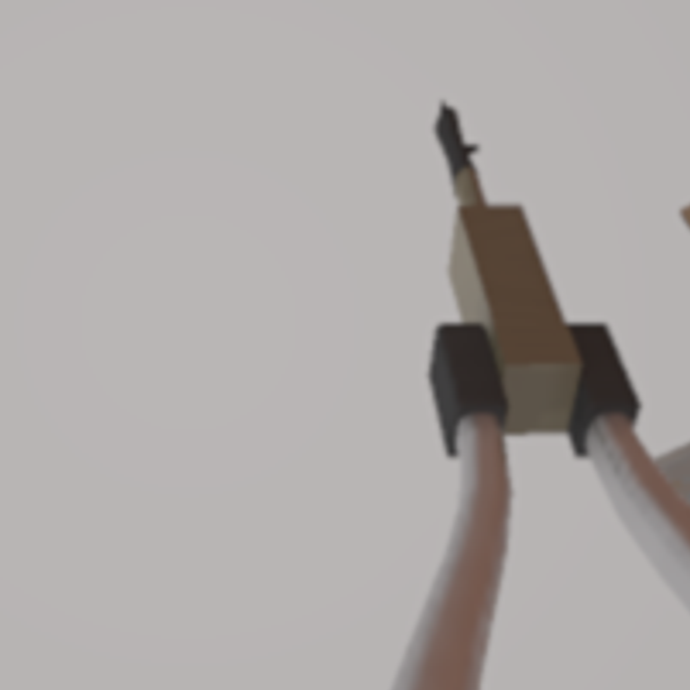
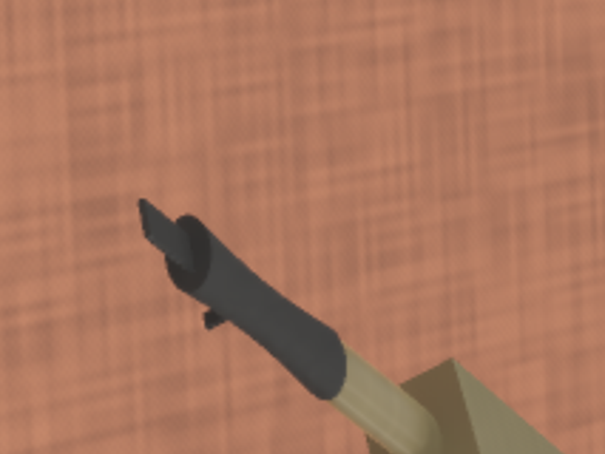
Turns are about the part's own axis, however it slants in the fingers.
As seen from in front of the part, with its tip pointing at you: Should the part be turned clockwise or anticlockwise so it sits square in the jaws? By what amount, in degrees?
1.2° anticlockwise

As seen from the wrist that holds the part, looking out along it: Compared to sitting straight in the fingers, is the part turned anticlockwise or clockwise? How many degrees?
1.2° anticlockwise
